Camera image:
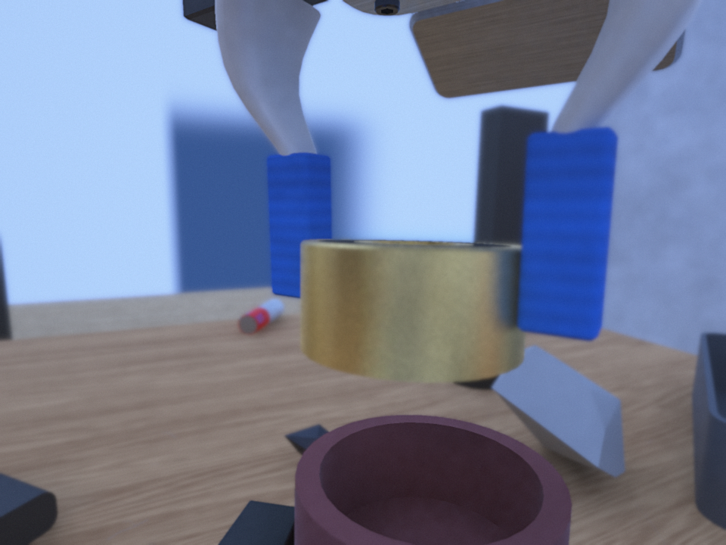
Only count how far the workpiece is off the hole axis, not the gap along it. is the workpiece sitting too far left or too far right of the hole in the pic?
too far left
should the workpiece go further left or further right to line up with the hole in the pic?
further right
